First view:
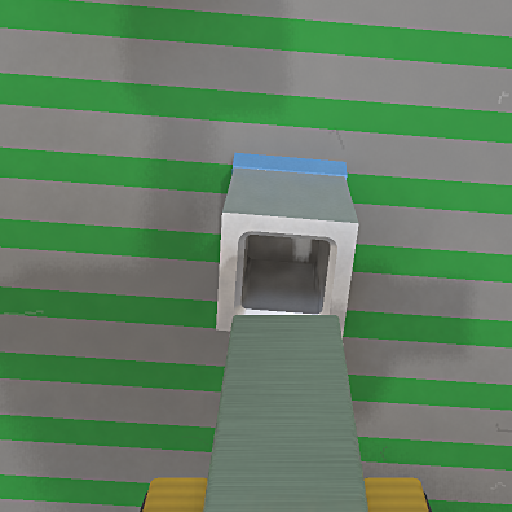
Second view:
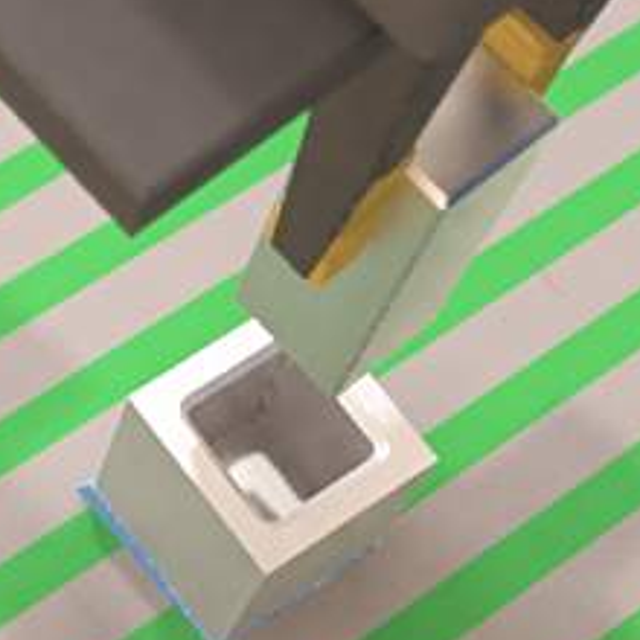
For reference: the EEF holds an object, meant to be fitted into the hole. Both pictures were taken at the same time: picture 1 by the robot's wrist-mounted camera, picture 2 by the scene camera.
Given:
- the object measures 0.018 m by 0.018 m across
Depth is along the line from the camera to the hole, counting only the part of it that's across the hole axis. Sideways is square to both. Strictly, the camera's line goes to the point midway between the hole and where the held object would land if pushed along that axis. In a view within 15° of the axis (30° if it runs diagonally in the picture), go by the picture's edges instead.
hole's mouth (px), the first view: [284, 278]
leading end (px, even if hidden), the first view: [285, 356]
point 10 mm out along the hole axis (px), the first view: [284, 301]
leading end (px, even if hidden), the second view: [331, 309]
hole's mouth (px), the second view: [283, 428]
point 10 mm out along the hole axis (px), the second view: [301, 397]
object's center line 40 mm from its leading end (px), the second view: [422, 144]
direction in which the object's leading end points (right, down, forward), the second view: [-0.10, 0.45, 0.89]
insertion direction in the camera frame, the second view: [-0.10, 0.45, 0.89]
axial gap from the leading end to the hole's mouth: 32.3 mm
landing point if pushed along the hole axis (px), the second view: [274, 415]
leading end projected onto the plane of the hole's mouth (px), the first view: [285, 270]
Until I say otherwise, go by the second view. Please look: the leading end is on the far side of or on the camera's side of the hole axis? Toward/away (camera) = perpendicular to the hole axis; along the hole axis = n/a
far side
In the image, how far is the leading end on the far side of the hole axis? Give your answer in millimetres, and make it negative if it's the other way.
0.9
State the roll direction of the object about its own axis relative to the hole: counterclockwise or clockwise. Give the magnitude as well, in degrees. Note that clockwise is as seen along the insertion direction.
counterclockwise, 5°
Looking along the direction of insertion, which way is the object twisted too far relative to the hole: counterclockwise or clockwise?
counterclockwise
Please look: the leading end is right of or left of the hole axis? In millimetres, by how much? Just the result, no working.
left, 2.0 mm
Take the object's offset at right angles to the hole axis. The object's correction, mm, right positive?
2.0 mm
